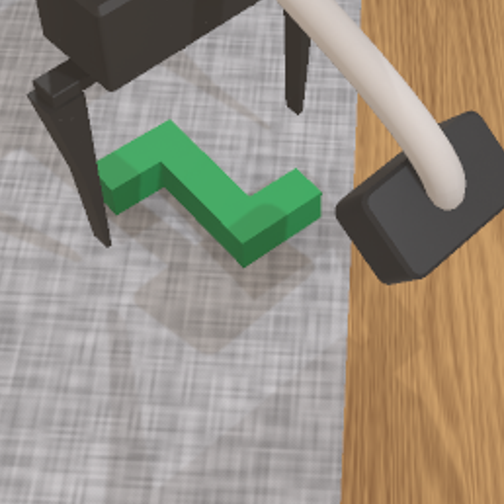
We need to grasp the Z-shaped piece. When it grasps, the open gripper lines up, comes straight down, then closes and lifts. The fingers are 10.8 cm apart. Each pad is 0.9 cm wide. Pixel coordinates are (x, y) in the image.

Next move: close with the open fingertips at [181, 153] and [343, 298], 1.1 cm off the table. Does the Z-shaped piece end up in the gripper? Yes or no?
No
